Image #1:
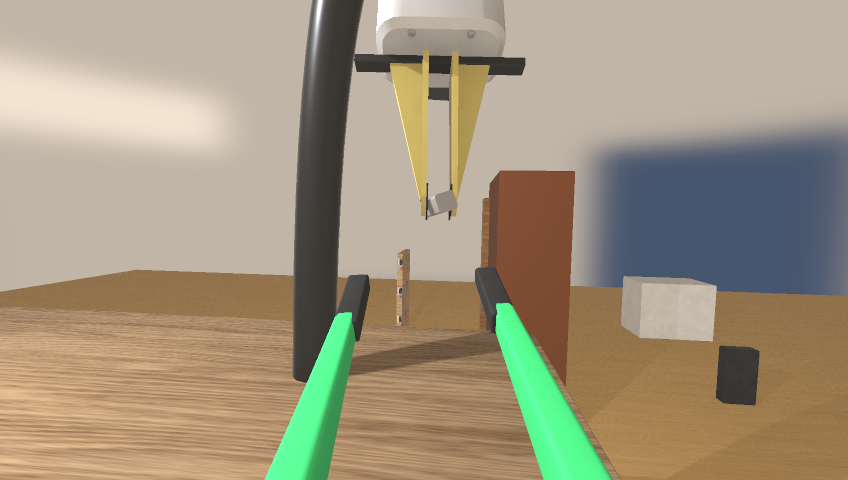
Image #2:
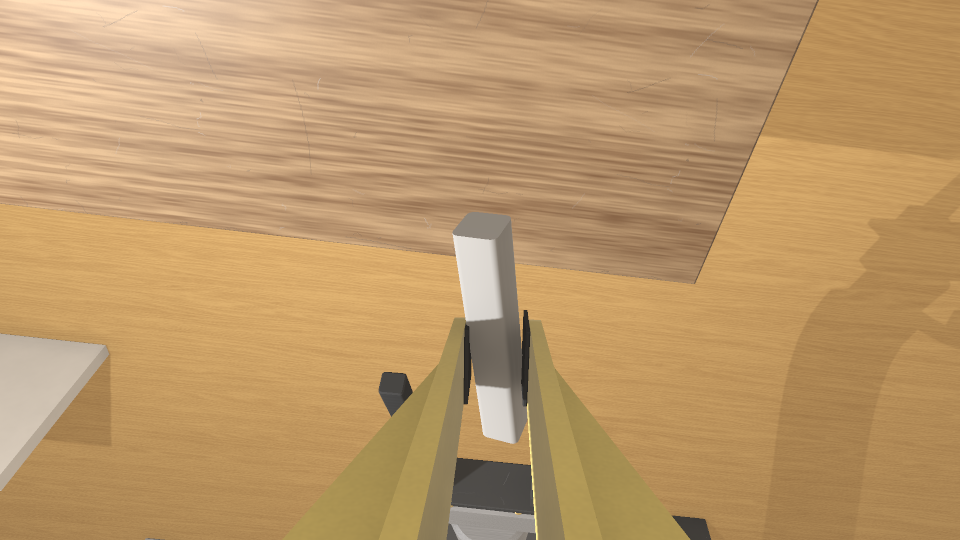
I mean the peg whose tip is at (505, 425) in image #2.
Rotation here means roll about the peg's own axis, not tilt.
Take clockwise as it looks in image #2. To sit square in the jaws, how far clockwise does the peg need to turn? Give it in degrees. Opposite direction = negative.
-20
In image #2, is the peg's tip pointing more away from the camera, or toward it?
Away
